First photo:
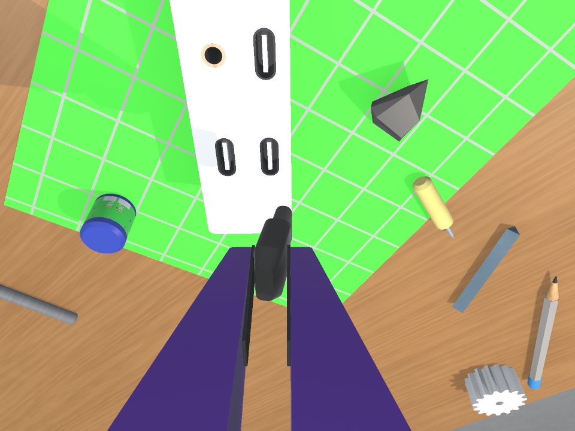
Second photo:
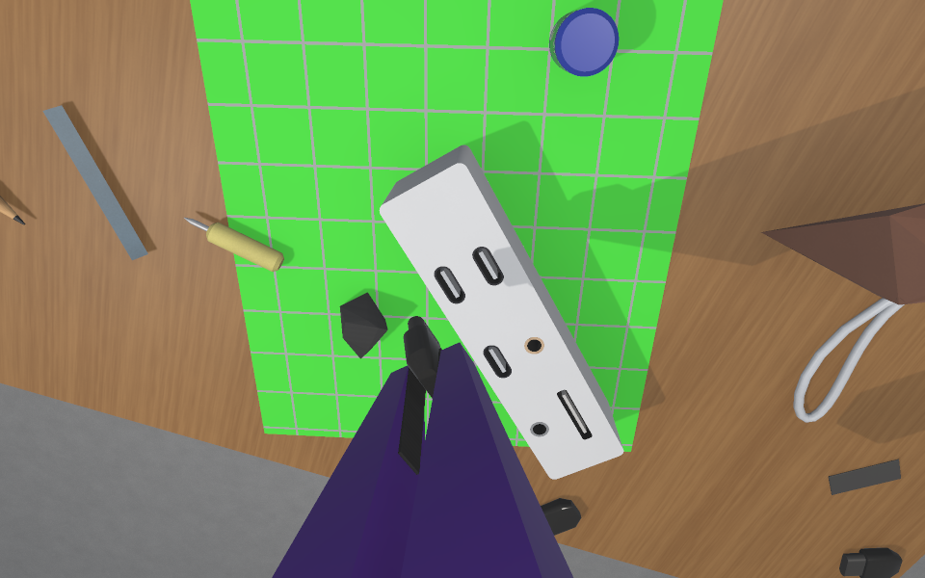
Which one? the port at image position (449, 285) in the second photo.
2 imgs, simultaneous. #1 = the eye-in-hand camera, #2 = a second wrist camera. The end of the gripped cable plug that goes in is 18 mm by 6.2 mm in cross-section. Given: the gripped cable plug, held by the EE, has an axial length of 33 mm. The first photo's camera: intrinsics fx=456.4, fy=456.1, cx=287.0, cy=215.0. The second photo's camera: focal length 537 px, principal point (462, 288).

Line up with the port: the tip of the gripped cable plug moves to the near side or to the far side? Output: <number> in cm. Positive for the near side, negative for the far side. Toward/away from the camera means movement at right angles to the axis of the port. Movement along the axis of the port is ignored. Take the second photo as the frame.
0.22

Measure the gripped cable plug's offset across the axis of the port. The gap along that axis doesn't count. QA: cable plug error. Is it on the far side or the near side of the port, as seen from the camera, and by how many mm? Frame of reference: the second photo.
Far side, 2.2 mm

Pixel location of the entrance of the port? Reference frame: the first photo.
(269, 157)

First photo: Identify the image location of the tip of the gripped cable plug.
(283, 225)

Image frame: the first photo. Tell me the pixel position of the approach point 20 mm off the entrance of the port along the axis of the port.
(268, 183)

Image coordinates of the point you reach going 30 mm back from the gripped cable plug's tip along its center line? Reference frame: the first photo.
(266, 278)

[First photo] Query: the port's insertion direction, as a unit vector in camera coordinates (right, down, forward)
[0.00, -0.65, 0.76]

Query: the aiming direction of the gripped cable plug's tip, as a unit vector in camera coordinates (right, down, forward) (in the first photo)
[0.18, -0.56, 0.81]

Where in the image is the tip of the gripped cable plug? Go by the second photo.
(423, 334)

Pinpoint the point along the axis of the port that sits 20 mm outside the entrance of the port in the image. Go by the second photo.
(446, 305)

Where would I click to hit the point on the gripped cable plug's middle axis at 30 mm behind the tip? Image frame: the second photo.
(432, 379)

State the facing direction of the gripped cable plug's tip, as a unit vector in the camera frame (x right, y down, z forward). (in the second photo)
[-0.16, -0.42, 0.89]

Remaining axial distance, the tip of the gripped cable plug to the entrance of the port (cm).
4.26 cm

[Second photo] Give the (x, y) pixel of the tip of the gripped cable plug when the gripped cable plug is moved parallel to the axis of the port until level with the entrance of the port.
(434, 286)

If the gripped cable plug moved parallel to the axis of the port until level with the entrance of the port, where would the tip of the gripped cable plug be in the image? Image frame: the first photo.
(284, 161)
